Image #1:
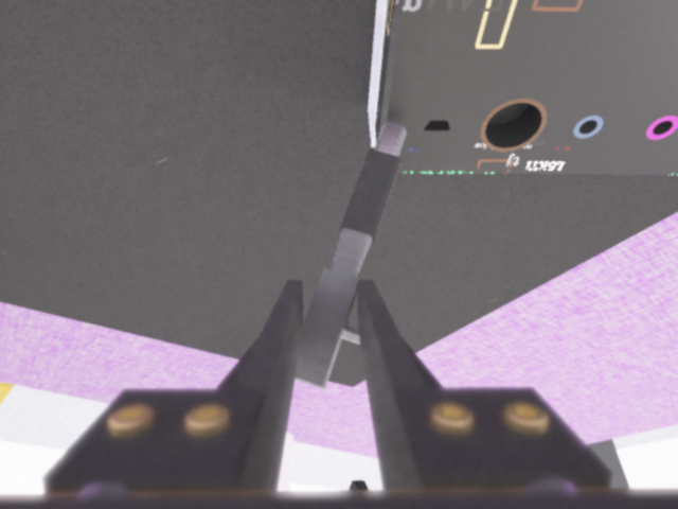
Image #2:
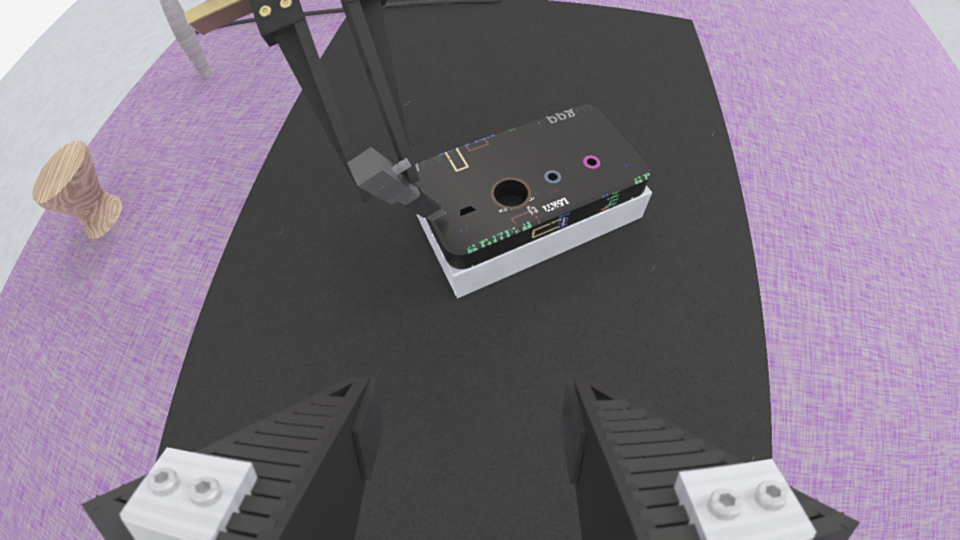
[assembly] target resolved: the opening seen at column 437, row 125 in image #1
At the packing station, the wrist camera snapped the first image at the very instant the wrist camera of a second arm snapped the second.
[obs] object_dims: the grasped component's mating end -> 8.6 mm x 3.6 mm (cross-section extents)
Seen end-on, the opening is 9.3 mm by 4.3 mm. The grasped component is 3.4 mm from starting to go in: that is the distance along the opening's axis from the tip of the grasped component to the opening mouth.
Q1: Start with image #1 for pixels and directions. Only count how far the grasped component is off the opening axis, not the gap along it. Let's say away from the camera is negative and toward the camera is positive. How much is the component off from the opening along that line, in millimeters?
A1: +6.6 mm
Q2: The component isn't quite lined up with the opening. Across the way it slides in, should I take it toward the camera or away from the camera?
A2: away
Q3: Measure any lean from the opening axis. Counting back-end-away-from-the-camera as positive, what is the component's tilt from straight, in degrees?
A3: 11 degrees
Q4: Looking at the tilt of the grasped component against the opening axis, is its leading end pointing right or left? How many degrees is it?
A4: 23° right
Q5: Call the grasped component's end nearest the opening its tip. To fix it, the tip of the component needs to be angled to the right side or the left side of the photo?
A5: It needs to be angled to the left side.
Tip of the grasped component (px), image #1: (395,126)
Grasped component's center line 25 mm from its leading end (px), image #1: (373,188)
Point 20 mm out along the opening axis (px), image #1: (446,164)
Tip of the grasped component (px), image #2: (437,214)
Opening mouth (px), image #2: (466,210)
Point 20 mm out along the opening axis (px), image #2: (464,187)
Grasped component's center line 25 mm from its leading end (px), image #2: (422,204)
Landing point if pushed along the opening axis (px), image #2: (438,218)
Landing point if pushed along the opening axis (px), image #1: (394,120)
